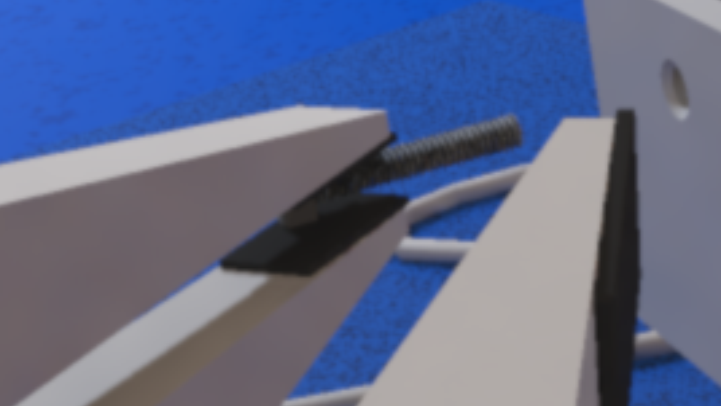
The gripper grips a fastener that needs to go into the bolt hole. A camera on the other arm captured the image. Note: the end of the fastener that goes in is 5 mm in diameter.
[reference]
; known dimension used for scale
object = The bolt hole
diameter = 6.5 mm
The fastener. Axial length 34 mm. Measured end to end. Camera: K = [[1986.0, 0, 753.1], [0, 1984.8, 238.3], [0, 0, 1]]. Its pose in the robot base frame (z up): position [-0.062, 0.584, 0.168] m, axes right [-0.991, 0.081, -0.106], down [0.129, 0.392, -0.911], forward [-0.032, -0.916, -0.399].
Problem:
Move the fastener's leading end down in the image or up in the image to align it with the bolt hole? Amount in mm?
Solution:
0.2 mm down
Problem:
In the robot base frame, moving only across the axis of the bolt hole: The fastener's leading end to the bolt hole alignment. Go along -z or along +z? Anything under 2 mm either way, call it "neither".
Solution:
neither
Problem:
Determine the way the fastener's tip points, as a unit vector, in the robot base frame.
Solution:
[-0.92, -0.39, 0.00]
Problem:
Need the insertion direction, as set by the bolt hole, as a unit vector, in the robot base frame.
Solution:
[-0.92, -0.39, 0.00]
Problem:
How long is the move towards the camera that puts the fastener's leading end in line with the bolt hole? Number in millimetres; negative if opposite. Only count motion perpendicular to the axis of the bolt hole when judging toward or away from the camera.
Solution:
+0.7
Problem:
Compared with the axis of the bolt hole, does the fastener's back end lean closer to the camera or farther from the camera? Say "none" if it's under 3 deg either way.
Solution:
none
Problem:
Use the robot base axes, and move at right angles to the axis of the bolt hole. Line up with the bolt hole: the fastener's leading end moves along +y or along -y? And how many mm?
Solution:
0.6 mm +y
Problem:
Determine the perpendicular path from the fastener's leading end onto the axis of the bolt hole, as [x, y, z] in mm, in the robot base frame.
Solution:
[-0.3, 0.6, 0.0]
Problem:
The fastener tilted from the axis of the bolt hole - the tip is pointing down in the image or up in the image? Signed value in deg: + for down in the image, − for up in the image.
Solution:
0
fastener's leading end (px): [516, 130]
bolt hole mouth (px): [674, 89]
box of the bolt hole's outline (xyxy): [664, 67, 684, 111]
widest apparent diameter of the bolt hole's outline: 46 px
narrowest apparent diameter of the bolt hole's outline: 17 px
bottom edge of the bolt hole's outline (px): [680, 111]
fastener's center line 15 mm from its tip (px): [413, 158]
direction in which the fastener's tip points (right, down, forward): [0.88, -0.27, 0.39]
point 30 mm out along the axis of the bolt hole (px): [477, 142]
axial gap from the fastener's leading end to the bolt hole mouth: 24.0 mm
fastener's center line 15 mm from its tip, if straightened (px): [413, 158]
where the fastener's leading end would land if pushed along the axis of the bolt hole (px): [672, 88]
